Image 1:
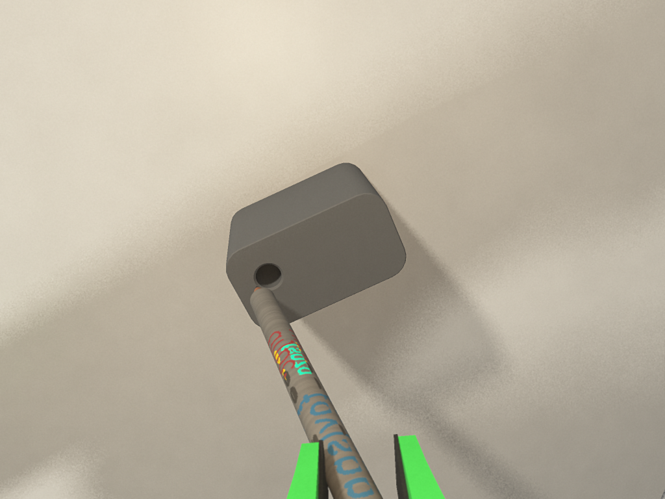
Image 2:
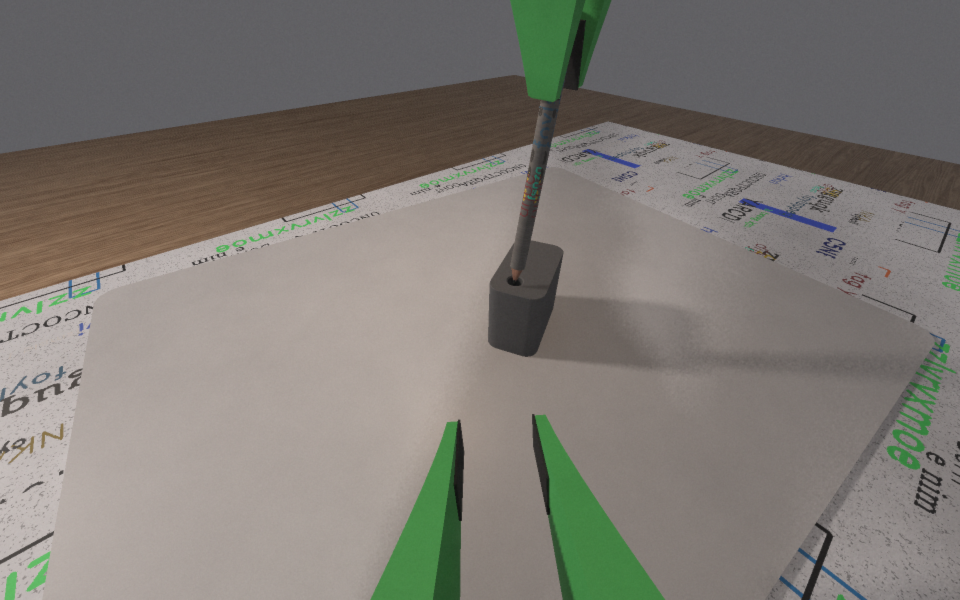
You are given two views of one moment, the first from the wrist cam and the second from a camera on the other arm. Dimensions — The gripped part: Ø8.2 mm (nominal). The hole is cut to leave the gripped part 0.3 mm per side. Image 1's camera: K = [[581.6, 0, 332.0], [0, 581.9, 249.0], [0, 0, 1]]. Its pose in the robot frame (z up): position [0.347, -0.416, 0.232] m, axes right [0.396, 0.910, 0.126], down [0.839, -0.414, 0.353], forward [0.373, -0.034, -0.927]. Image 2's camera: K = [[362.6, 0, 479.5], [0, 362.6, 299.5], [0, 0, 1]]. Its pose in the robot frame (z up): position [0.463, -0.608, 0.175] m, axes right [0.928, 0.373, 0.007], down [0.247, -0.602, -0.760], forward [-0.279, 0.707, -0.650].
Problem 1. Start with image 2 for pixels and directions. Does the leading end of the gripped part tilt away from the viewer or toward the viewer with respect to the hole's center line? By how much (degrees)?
9° toward
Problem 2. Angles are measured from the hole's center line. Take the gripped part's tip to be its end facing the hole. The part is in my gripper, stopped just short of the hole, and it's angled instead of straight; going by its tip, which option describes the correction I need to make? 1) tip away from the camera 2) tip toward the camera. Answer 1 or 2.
1
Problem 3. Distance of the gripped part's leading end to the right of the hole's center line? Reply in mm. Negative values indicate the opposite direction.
-0.5
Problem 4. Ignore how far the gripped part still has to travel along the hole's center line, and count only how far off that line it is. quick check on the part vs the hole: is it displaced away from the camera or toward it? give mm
toward the camera, 5.1 mm
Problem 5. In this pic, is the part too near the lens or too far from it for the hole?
Too near
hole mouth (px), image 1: (268, 276)
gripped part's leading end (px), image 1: (256, 287)
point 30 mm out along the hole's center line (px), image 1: (271, 317)
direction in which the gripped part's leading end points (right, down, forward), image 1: [-0.30, -0.32, 0.90]
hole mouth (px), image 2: (515, 280)
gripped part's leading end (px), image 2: (514, 283)
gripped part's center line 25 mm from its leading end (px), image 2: (522, 242)
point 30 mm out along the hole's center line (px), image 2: (519, 235)
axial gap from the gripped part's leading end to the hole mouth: 2.0 mm
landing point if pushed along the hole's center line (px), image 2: (514, 286)
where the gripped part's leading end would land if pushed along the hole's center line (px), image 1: (256, 285)
